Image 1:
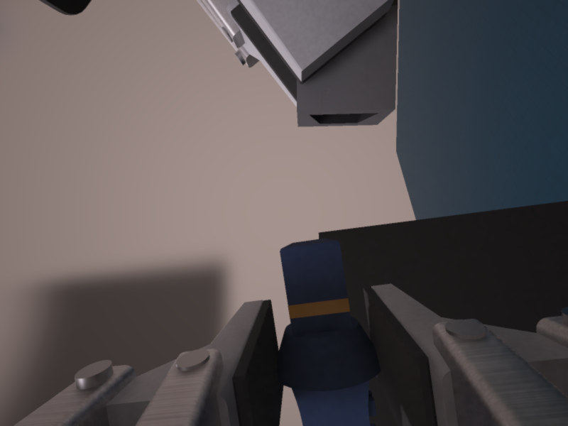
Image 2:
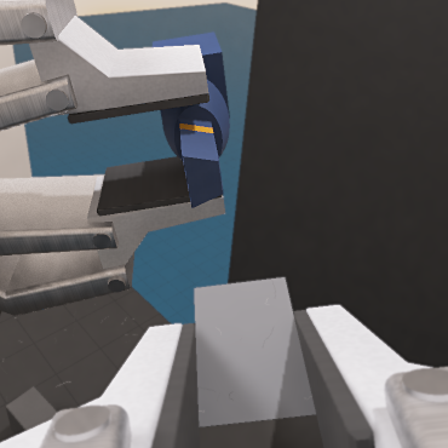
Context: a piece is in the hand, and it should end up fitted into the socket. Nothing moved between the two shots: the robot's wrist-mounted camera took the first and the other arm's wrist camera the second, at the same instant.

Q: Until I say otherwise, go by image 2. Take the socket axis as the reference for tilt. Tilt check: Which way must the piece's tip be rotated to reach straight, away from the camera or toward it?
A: The tip must be rotated 8° away from the camera.
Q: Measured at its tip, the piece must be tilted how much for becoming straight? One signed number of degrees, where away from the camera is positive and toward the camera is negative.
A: +8°
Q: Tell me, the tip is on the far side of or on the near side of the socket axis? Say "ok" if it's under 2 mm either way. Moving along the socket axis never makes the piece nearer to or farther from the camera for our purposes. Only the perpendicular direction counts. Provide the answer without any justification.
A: Near side
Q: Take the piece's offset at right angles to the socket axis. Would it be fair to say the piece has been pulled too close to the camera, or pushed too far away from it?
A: pulled
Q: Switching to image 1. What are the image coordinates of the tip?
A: (308, 242)
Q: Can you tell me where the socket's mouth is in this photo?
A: (340, 119)
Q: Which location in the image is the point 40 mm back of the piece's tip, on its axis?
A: (333, 407)
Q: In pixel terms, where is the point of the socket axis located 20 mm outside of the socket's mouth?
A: (340, 202)
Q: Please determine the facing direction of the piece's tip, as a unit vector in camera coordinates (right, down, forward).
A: [-0.15, -0.99, -0.03]
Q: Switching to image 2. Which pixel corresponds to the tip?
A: (204, 180)
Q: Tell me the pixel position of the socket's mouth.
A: (244, 321)
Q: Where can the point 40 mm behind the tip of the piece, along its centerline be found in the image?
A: (194, 108)
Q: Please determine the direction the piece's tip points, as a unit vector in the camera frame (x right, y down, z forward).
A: [0.07, 0.51, -0.86]
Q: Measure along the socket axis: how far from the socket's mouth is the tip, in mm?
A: 29.3 mm
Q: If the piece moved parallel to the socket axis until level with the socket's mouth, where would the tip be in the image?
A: (212, 296)
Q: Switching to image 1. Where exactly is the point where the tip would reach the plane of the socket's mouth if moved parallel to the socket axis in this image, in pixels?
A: (308, 114)
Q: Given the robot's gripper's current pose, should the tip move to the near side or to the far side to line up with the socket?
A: Far side
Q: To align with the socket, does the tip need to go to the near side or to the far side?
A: Far side
